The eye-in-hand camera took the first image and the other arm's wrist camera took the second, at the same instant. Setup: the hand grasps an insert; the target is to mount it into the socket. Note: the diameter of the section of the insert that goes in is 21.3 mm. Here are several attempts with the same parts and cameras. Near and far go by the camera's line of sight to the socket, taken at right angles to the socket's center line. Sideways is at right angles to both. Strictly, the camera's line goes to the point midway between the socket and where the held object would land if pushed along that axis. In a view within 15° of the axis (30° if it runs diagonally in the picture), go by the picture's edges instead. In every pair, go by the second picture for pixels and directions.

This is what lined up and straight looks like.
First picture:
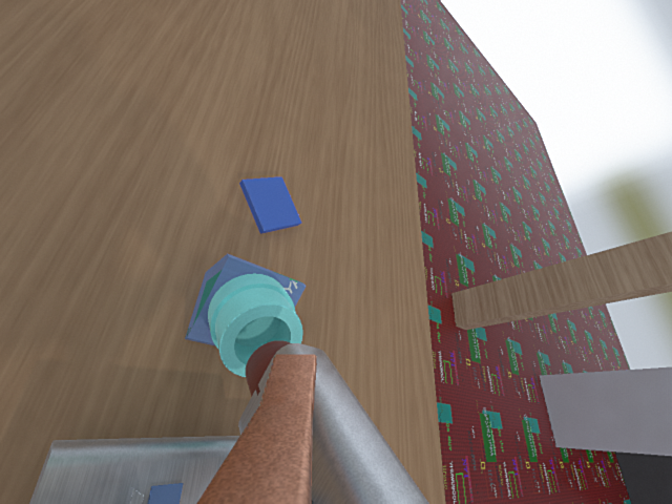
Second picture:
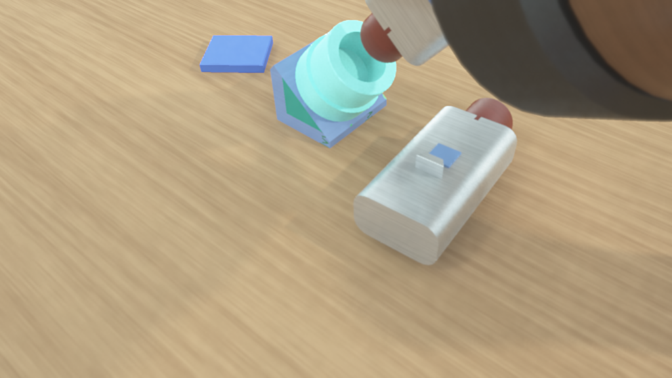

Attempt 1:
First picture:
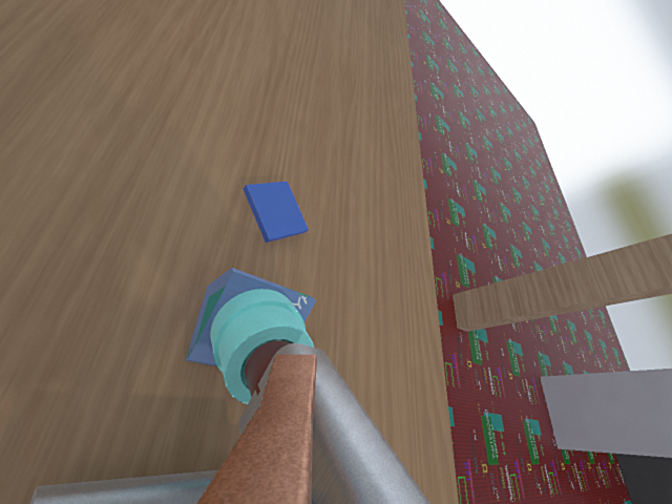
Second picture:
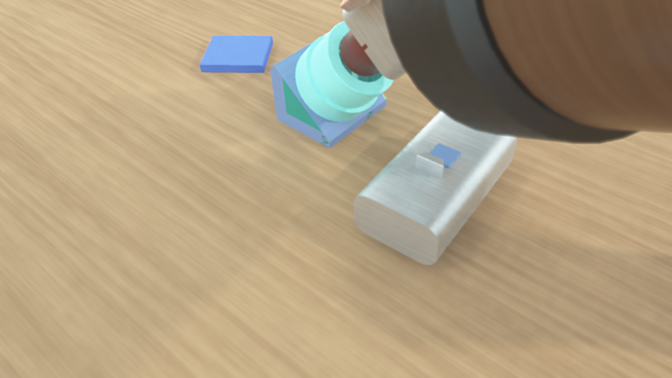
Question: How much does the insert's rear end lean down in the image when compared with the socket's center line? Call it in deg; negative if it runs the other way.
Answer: 0
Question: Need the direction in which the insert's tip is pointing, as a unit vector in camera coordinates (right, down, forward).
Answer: [-0.47, 0.24, 0.85]

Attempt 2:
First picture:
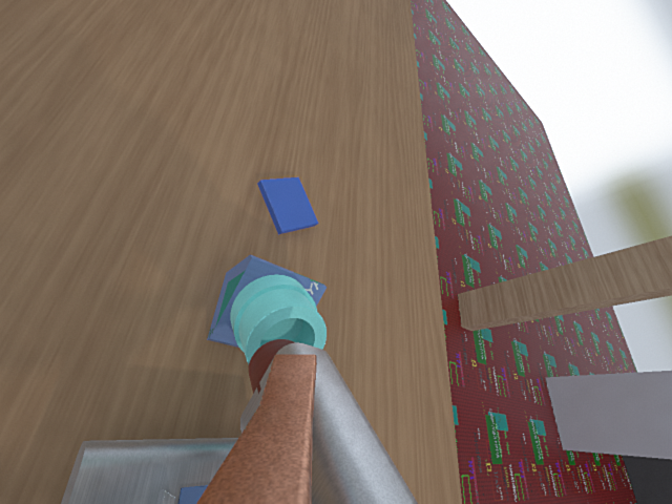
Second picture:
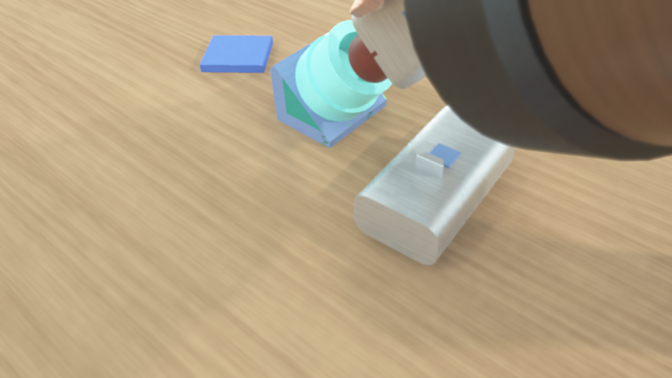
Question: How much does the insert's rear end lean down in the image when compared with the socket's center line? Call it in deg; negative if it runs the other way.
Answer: +2
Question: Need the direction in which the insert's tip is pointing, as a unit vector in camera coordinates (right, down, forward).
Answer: [-0.46, 0.20, 0.86]

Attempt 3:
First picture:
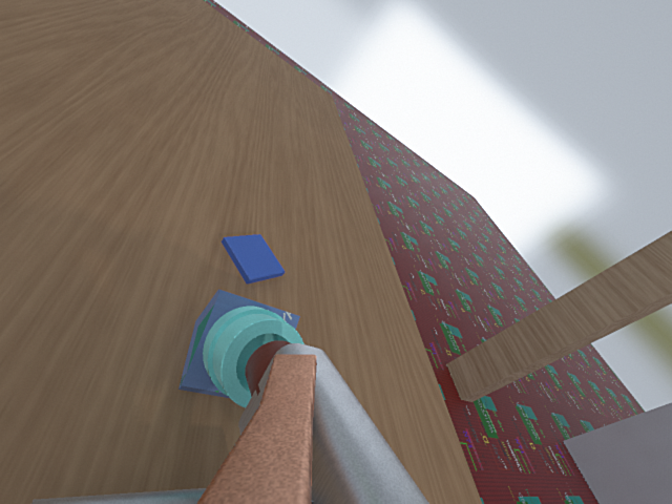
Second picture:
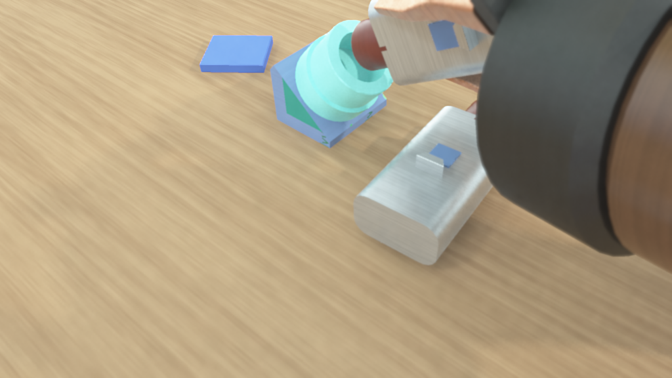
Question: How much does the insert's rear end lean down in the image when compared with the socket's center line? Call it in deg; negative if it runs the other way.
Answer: +20
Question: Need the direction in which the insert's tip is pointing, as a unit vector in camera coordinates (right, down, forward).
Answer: [-0.68, -0.02, 0.74]

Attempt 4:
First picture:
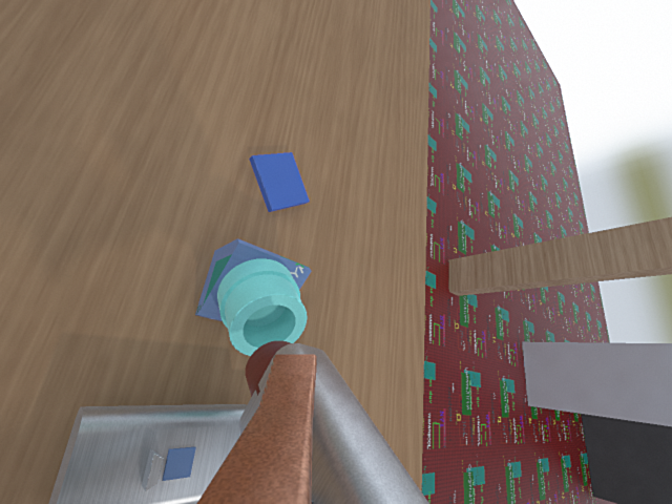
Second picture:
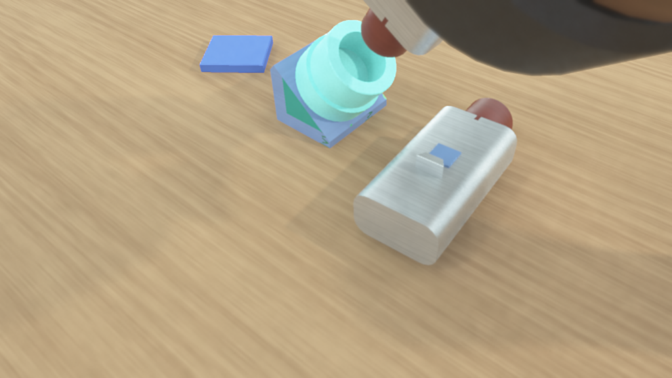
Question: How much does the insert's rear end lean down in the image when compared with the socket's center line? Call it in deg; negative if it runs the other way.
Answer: -9
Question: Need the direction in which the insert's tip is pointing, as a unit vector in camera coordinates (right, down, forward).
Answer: [-0.33, 0.32, 0.89]

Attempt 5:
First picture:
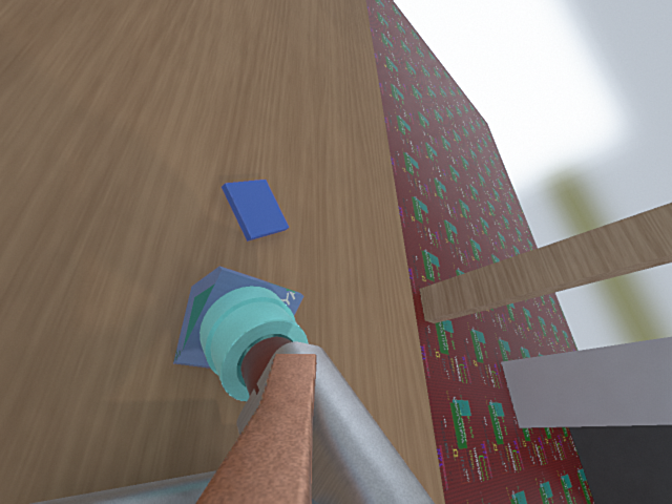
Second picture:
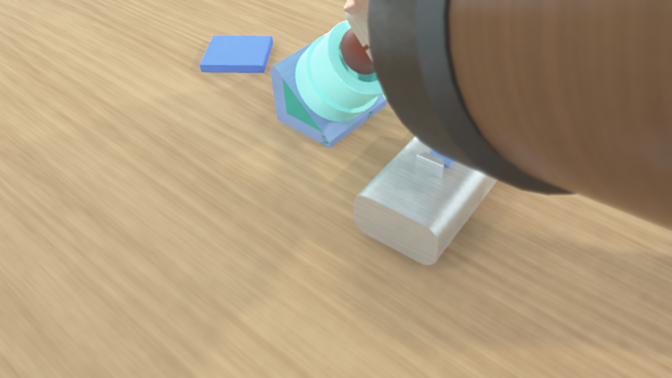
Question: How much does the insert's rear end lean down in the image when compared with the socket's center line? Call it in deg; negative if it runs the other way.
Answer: +5
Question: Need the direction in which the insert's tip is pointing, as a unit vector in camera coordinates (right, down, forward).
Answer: [-0.50, 0.16, 0.85]
